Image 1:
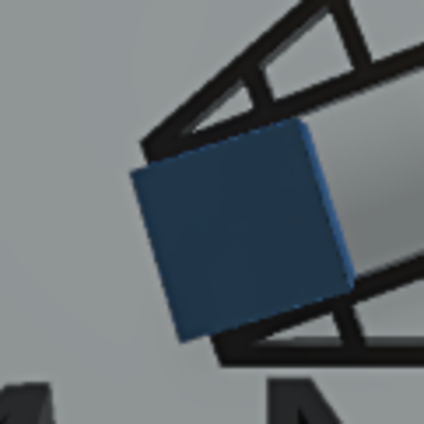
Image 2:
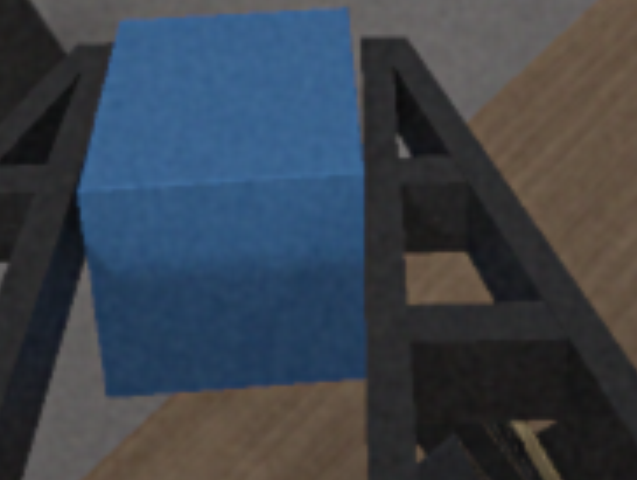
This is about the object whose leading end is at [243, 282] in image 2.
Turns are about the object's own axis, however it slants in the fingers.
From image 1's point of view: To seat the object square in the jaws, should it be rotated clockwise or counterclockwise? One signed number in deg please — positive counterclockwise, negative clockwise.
3
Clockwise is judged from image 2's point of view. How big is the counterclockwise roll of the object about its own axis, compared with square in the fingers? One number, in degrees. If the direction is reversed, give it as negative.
3
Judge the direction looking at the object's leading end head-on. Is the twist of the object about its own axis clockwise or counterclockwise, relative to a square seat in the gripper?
clockwise
